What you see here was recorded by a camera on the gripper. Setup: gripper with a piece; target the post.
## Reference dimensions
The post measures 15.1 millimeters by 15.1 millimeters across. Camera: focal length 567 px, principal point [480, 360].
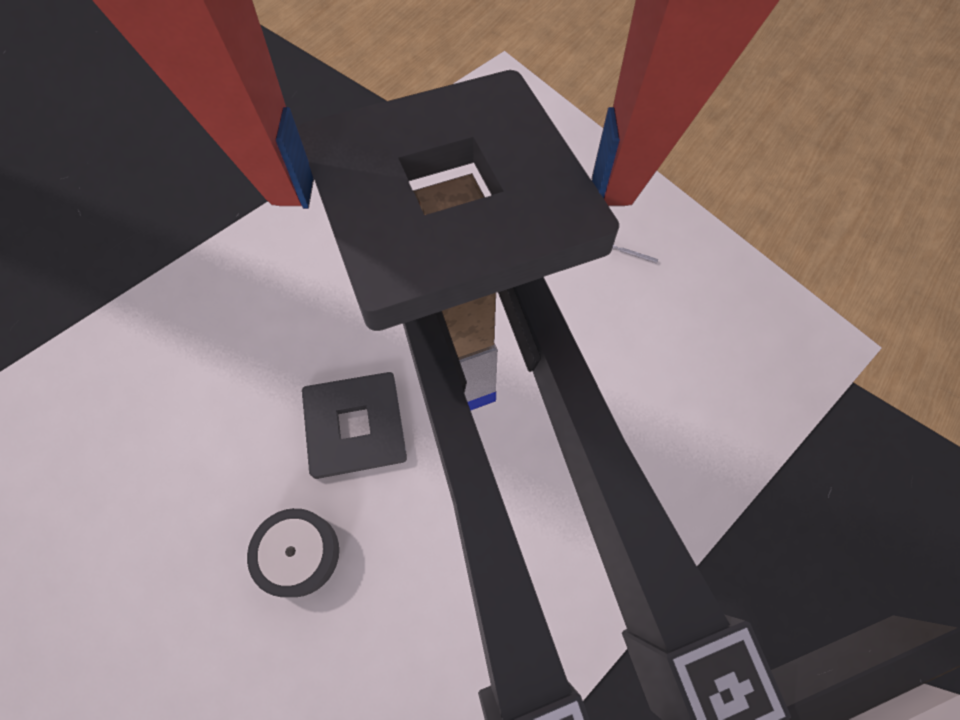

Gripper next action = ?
It's lined up and straight, so guide it straight on.
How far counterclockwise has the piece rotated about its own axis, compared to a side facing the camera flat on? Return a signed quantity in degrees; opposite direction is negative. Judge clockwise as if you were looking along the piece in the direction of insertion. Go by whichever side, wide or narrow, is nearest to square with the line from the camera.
18
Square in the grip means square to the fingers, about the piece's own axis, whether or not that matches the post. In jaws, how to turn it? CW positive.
+22°
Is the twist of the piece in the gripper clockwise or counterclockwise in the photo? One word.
counterclockwise
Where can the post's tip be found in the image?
[451, 201]
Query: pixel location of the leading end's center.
[451, 199]
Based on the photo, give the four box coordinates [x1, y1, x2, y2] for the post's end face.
[414, 174, 489, 231]
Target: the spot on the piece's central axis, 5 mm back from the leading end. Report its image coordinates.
[450, 181]
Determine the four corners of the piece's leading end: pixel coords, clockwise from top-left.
[304, 151], [514, 94], [616, 253], [369, 335]
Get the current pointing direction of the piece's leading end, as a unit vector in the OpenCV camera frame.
[0.00, 0.47, 0.88]
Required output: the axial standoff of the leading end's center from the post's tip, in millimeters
0.6
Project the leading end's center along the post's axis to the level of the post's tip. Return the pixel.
[451, 201]
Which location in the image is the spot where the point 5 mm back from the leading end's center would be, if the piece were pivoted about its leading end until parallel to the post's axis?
[450, 181]
